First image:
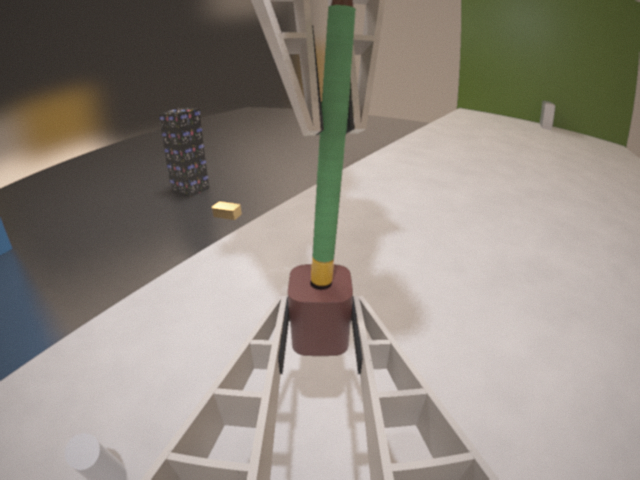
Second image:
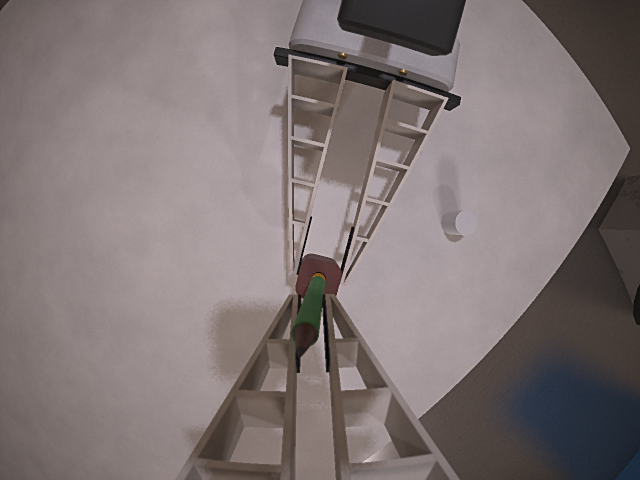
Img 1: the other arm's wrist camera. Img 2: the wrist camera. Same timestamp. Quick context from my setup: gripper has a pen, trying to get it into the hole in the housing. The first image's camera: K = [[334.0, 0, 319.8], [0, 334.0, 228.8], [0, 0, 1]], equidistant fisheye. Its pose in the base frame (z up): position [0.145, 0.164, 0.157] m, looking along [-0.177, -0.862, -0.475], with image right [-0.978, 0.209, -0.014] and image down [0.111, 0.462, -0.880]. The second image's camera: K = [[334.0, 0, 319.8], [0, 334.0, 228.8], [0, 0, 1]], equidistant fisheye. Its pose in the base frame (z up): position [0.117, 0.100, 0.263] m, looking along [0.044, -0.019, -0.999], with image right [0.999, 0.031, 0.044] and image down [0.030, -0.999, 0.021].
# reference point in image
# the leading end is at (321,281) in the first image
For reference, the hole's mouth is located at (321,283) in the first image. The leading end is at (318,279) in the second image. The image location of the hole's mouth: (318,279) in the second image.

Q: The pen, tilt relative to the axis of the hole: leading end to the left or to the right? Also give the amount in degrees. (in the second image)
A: 4° right
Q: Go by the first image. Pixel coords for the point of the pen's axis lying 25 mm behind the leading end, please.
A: (326,218)
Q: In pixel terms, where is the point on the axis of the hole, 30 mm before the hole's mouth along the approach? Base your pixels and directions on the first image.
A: (321,207)
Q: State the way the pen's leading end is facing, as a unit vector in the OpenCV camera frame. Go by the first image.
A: [-0.06, 0.89, 0.46]
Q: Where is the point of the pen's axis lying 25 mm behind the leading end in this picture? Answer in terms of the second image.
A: (316,288)
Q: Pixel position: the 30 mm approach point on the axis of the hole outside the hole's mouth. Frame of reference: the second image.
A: (320,290)
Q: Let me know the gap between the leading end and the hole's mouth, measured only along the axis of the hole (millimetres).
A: 1.0
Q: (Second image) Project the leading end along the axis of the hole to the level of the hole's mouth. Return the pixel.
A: (318,279)
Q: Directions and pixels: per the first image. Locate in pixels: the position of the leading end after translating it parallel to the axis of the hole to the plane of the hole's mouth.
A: (321,283)
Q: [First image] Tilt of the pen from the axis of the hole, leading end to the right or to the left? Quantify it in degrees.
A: 4° left
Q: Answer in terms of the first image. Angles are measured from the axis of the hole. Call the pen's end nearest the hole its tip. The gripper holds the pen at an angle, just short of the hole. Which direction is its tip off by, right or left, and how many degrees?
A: Left, 4 degrees
